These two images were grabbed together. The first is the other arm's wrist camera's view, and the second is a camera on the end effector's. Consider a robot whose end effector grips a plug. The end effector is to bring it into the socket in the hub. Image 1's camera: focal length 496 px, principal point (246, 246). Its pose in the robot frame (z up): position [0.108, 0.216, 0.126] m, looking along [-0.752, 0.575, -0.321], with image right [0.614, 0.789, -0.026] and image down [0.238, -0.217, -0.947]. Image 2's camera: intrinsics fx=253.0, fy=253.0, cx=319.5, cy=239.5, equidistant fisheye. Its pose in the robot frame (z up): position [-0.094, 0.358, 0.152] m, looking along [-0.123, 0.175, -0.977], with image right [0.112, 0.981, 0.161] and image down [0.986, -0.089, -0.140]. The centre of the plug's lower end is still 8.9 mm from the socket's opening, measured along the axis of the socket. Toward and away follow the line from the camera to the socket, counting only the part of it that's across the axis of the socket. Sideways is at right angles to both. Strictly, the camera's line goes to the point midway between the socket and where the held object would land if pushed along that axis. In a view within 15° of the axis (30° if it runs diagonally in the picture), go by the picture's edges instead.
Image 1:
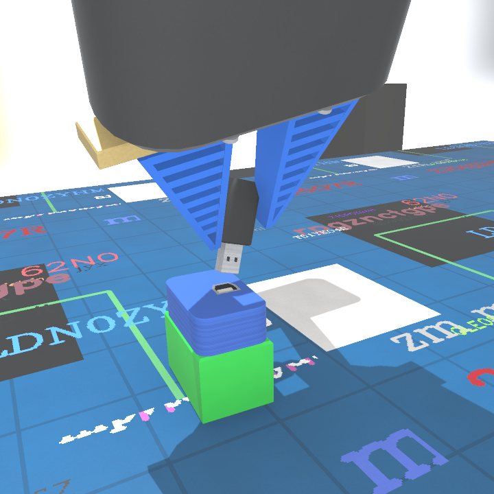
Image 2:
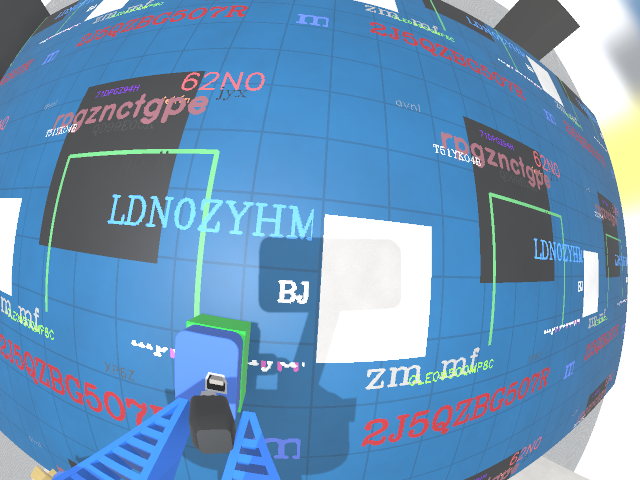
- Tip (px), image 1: (225, 271)
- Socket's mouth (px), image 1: (224, 287)
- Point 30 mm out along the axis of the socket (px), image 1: (221, 218)
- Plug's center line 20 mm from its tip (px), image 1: (233, 222)
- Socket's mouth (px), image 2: (215, 383)
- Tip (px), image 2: (208, 398)
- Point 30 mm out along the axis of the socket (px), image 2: (197, 415)
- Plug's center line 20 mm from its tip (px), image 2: (211, 418)
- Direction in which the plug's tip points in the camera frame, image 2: [-0.44, 0.23, 0.87]
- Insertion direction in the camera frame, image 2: [-0.16, 0.14, 0.98]
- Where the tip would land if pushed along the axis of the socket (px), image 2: (213, 390)
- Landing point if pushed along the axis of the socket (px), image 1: (226, 291)
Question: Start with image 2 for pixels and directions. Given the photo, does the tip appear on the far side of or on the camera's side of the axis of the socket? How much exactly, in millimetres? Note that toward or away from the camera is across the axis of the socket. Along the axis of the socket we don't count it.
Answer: 4 mm to the far side
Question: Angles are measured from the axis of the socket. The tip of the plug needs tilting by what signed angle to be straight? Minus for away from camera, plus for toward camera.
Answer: +14°
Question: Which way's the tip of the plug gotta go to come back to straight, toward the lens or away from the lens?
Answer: Toward
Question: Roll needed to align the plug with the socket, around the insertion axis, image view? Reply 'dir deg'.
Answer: cw 6
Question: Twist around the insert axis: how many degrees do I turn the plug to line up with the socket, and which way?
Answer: 6°, clockwise
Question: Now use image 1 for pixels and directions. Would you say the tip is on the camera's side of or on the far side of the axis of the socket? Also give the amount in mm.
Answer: 4 mm to the camera's side
